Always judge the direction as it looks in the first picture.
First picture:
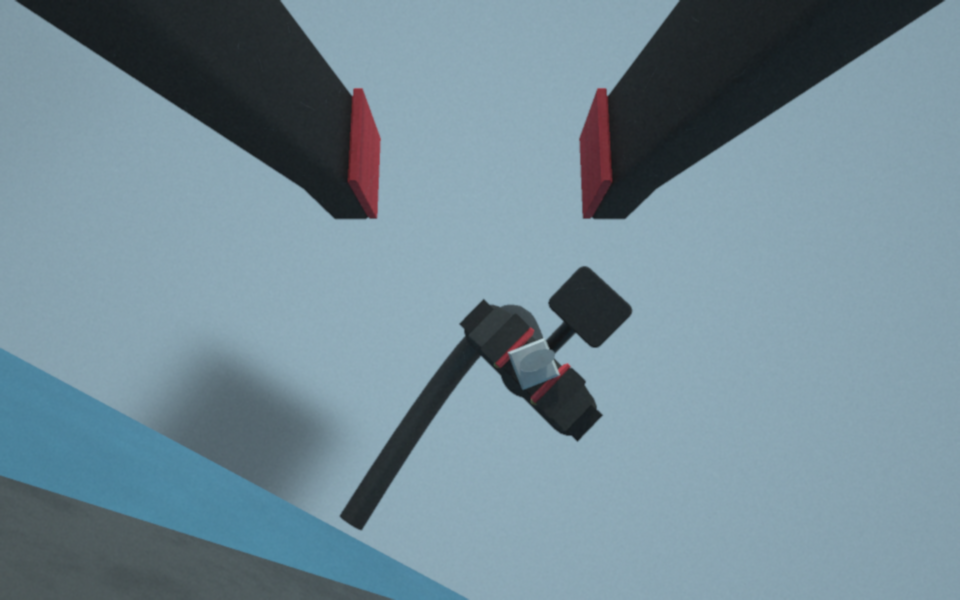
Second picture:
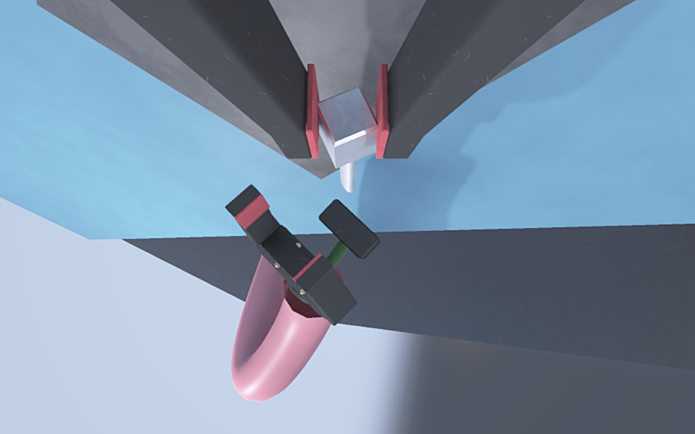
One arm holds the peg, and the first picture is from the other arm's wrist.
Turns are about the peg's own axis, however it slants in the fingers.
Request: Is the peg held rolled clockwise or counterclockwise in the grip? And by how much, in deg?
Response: 24° clockwise

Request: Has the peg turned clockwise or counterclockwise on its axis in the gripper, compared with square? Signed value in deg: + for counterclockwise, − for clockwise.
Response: -24

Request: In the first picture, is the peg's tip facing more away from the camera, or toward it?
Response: toward
